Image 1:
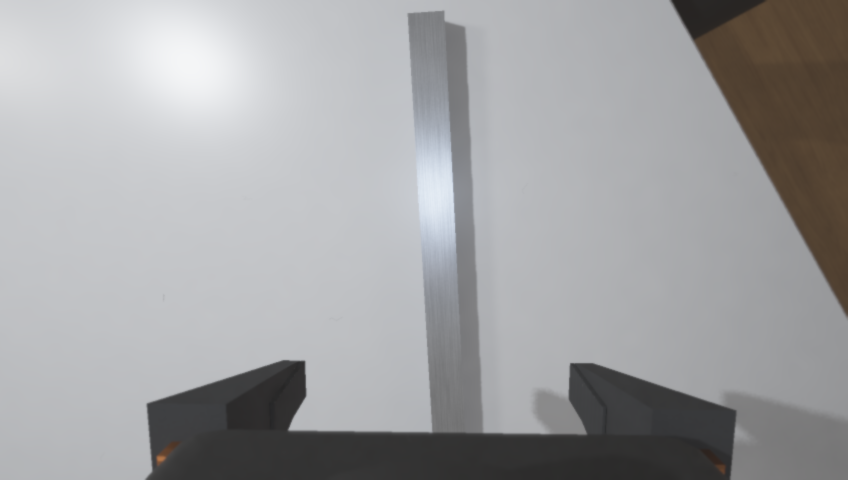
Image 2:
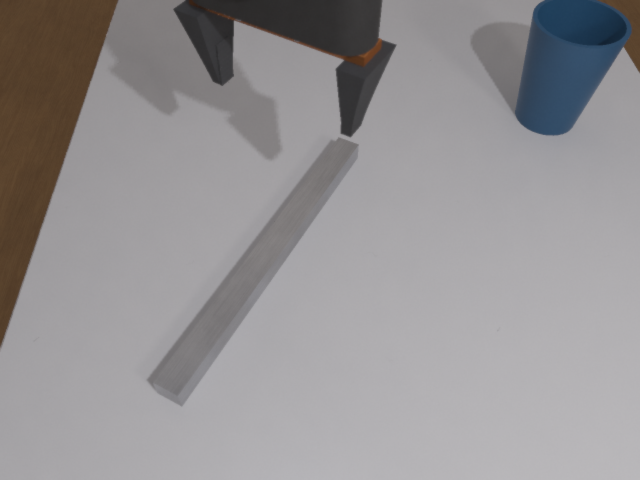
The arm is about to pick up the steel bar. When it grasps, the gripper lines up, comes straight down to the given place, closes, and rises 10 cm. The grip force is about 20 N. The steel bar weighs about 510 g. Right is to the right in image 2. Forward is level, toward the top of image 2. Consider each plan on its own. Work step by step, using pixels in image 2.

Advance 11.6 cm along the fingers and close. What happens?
Open fingertips: (244, 212) and (337, 256)
Their height above the table: 0.6 cm
Way in: clear.
The fingers overlap it by 0.9 cm from their tips.
Width at the pads: 1.7 cm
Once gripped, the pads press on it head-on.
Weight: about 510 g
Center of mass: (272, 251), 2.1 cm horizontally from the middle of where it's gripped
The pads can hold that.
Answer: It's held firmly, and lifts cleanly.

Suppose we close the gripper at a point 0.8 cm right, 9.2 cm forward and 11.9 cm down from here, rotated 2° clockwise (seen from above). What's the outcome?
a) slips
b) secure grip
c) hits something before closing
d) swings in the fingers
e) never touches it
Open fingertips: (263, 131) and (343, 167)
Their height above the table: 0.3 cm
Way in: a finger hits the steel bar at (349, 154).
Answer: c

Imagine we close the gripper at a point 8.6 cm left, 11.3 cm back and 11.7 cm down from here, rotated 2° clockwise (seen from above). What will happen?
Open fingertips: (93, 347) and (191, 413)
Their height above the table: 0.5 cm
Way in: clear.
The fingers overlap it by 0.9 cm from their tips.
Width at the pads: 1.8 cm
Once gripped, the pads press on it head-on.
Weight: about 510 g
Center of mass: (272, 251), 12.0 cm horizontally from the middle of where it's gripped
That's more twist than the pads can resist.
Answer: It swings in the fingers, since they grip too far from its center of mass.

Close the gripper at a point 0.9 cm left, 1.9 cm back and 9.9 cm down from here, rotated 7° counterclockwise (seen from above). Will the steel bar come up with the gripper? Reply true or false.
Open fingertips: (224, 220) and (329, 258)
Their height above the table: 2.3 cm
Way in: clear.
Between the pads: nothing. They close 0.8 cm short of it.
Answer: false

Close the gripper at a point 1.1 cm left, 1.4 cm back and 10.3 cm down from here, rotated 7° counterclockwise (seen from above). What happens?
Open fingertips: (222, 218) and (325, 255)
Their height above the table: 2.0 cm
Way in: clear.
Between the pads: nothing. They close 0.5 cm short of it.
Answer: The fingers miss it, and close on air.
